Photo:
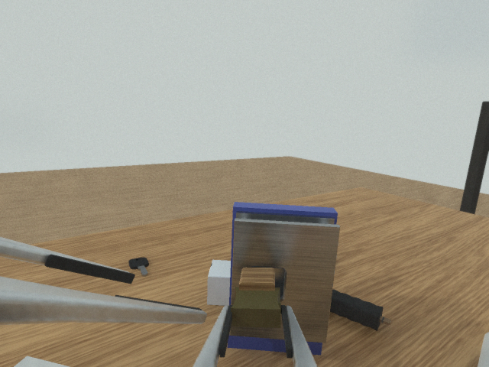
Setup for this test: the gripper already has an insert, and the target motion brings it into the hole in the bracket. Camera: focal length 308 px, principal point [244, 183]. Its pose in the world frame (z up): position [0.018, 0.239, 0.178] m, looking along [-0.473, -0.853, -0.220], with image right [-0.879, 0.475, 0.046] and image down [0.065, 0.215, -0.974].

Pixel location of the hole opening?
[266, 284]
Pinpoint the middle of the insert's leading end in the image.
[258, 281]
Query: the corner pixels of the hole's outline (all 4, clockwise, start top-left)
[250, 267], [285, 269], [283, 301], [248, 298]
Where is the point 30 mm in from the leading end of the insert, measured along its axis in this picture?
[256, 310]
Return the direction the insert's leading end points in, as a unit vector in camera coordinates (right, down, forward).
[0.09, -0.24, 0.97]
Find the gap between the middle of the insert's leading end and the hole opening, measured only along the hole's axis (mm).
1.3 mm
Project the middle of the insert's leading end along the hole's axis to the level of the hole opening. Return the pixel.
[258, 280]
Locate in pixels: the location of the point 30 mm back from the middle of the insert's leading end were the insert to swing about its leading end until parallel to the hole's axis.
[258, 309]
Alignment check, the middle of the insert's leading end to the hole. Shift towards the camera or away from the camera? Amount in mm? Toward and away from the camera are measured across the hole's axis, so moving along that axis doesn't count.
away, 2.7 mm
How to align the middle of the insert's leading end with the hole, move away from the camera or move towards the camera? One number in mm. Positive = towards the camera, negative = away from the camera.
-2.7
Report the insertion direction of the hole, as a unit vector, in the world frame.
[-0.52, -0.85, 0.00]
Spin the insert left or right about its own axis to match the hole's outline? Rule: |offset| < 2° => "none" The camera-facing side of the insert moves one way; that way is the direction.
right
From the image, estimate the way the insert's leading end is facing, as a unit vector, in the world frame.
[-0.55, -0.83, 0.03]
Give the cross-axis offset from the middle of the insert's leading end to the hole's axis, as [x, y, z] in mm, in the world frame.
[-4.7, 2.9, -2.3]
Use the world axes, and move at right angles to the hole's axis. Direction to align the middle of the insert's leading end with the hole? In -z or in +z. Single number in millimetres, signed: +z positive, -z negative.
-2.3
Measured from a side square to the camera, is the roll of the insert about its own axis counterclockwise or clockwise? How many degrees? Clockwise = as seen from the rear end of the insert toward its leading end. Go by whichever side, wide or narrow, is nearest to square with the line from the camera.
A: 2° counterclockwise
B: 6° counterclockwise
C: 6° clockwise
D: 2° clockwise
B
